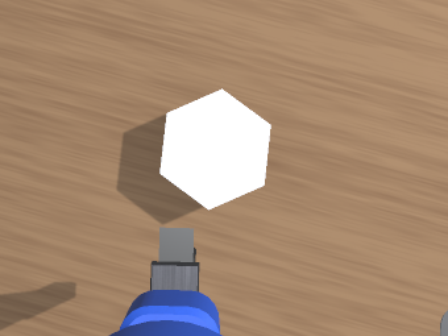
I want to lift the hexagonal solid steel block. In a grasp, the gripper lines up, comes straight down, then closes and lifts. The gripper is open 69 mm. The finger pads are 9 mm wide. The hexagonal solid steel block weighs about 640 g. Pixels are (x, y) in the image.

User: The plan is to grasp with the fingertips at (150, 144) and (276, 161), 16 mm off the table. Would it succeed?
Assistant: Yes.
